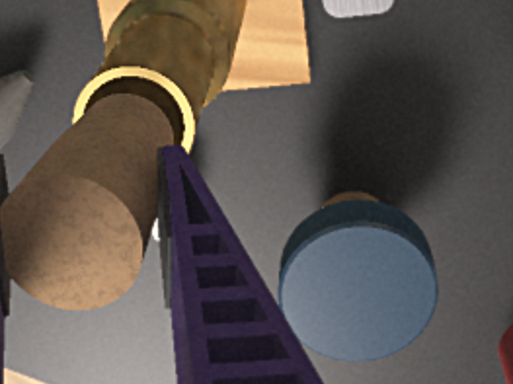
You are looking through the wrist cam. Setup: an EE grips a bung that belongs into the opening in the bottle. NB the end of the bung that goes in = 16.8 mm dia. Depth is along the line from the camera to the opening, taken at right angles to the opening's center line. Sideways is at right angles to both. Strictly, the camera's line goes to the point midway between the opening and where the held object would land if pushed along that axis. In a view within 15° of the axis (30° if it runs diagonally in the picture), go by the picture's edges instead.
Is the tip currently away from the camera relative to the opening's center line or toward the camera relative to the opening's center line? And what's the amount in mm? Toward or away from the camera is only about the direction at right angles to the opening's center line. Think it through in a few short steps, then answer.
Tip at (126, 138), opening at (133, 125)
Gap along the axis ≈ 13.0 mm
Pushed straight in, it lands at (140, 110)
Its miss has a component of 16.8 px toward the camera
Scale that way ≈ 5.73 px/mm
Offset = 16.8 / 5.73 = 2.9 mm
Answer: Toward, 2.9 mm
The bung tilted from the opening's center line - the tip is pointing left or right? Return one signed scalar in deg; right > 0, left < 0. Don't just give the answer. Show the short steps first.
Tip at (126, 138)
30 mm back along its center line: (77, 227)
If it were straight, that would be at (82, 227)
The difference has a component of 5.1 px left
At about 8.32 px/mm, that's 5.1 / 8.32 = 0.6 mm
Its back end leans asin(0.6 / 30) = 1° that way, so its tip points right
Answer: 1
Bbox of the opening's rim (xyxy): [82, 75, 184, 173]
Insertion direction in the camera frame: [0.19, -0.37, 0.91]
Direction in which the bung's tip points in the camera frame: [0.21, -0.37, 0.91]
